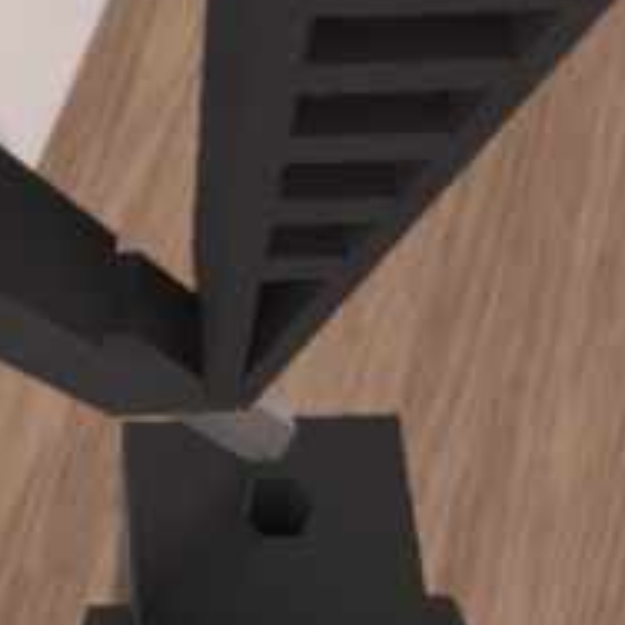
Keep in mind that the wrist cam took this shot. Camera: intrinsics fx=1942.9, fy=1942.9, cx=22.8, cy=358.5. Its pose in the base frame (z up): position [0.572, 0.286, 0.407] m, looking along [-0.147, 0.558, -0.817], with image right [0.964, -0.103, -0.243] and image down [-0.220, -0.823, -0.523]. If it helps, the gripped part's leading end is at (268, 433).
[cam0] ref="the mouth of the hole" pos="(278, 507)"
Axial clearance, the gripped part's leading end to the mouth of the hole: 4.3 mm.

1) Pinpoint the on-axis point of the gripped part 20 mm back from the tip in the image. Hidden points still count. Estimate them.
(129, 346)
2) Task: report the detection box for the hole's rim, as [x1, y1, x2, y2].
[241, 477, 315, 537]
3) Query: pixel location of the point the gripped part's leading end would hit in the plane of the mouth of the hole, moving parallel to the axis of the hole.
(263, 462)
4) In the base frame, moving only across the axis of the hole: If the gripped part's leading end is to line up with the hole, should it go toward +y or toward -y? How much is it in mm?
4 mm -y
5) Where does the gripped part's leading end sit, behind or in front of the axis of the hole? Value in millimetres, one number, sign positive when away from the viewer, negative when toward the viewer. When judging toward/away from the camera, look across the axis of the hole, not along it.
+4
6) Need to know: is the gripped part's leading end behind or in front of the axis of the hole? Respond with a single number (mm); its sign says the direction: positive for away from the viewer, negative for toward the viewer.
+4
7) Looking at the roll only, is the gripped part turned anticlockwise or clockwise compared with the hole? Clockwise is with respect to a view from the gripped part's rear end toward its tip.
clockwise
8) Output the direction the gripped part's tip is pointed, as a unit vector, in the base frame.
[0.35, 0.12, -0.93]
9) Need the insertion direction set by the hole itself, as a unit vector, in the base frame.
[-0.22, 0.00, -0.97]
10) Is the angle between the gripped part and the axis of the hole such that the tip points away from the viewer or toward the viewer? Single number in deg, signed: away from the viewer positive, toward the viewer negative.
+19
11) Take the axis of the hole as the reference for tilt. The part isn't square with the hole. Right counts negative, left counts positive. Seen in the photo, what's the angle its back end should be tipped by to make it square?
-29°
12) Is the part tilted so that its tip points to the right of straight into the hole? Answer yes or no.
yes
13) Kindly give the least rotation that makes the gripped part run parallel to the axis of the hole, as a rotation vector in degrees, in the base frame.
[-7, 34, 2]
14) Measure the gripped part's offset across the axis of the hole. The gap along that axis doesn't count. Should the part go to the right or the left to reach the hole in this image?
The right
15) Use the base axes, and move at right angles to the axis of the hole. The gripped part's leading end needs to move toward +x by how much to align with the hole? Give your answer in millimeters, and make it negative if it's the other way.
0
